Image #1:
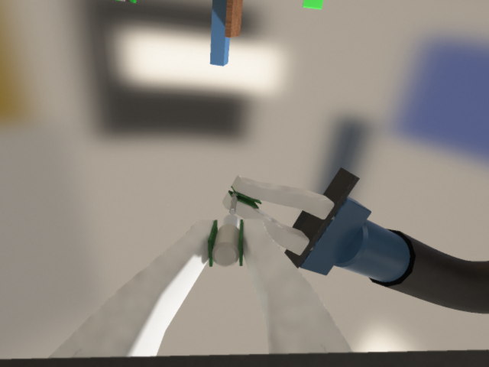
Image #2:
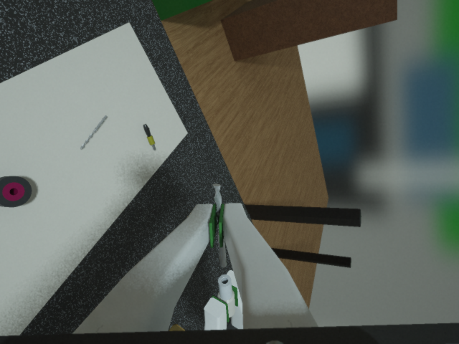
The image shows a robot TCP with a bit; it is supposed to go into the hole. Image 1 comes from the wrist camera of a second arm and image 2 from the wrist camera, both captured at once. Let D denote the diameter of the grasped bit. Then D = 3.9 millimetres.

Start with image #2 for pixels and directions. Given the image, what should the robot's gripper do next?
It's lined up and straight, so guide it straight in.
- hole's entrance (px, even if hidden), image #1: (231, 221)
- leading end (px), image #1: (232, 211)
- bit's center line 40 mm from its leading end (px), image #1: (235, 194)
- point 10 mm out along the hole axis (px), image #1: (232, 215)
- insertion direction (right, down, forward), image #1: [0.01, 0.22, -0.97]
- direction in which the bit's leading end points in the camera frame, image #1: [0.01, 0.22, -0.98]
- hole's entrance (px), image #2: (224, 280)
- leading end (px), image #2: (223, 265)
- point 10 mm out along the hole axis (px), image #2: (223, 271)
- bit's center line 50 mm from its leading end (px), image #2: (218, 207)
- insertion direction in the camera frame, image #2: [0.03, 0.80, 0.59]
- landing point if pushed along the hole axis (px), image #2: (224, 280)
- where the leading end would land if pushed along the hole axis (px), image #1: (230, 221)

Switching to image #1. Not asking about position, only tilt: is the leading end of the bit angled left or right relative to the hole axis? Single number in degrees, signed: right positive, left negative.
0
